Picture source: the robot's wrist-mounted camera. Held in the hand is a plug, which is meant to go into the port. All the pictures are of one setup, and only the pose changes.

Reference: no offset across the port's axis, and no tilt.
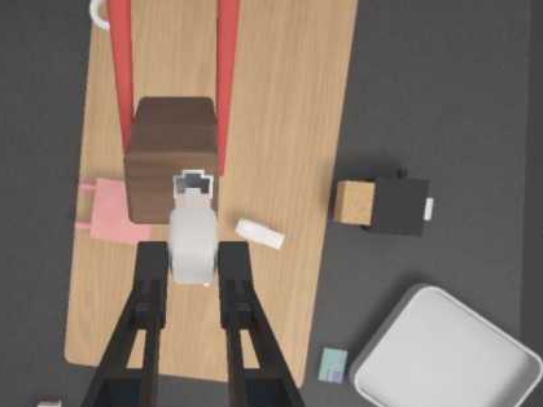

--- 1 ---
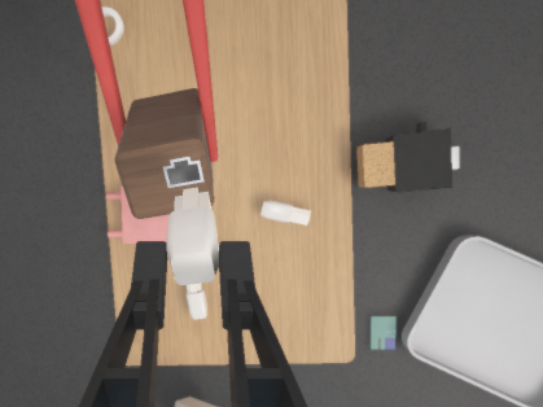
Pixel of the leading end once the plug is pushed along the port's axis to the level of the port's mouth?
(193, 173)

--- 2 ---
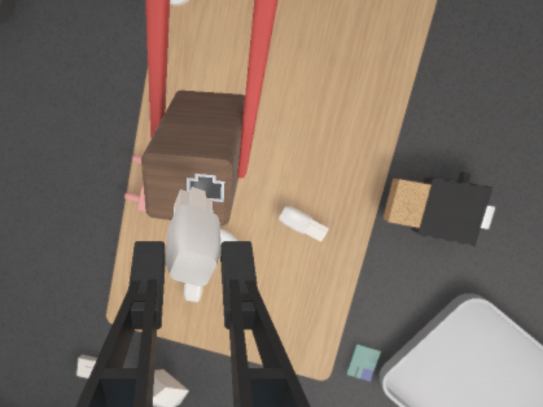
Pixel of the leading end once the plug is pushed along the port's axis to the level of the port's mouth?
(201, 177)
